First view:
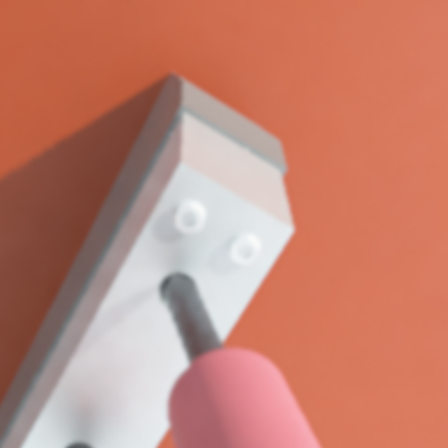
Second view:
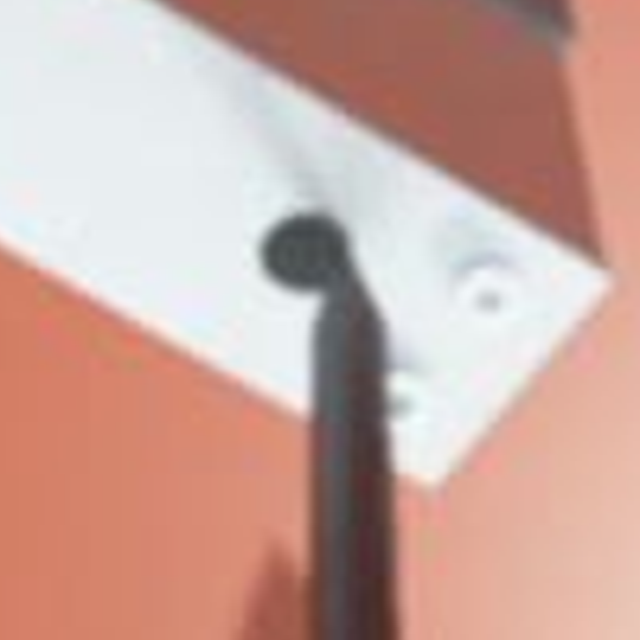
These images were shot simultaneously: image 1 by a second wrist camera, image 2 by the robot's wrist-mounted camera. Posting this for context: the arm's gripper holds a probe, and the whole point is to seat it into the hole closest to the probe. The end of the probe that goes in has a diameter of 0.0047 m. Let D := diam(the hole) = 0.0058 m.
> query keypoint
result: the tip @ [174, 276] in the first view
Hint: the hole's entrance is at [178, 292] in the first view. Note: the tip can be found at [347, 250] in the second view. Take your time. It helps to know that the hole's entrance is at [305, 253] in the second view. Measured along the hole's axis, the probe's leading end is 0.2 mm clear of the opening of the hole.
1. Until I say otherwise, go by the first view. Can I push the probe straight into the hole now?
No. Tilt the probe's tail end 9 degrees to the left, pivoting on its tip. Move the probe 0.7 mm to the right and 2.3 mm away from the viewer. Then guide it straight in.
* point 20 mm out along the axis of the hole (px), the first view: [175, 350]
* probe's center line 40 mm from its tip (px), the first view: [226, 404]
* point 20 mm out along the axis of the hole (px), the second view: [312, 454]
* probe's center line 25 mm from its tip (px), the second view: [353, 569]
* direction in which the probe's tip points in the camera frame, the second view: [0.01, -0.61, 0.79]
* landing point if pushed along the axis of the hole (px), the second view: [347, 248]
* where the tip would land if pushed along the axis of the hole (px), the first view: [174, 276]
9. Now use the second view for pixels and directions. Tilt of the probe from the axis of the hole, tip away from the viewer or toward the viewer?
toward
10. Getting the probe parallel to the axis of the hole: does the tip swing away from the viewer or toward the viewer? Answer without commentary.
away
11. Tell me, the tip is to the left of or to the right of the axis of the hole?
right
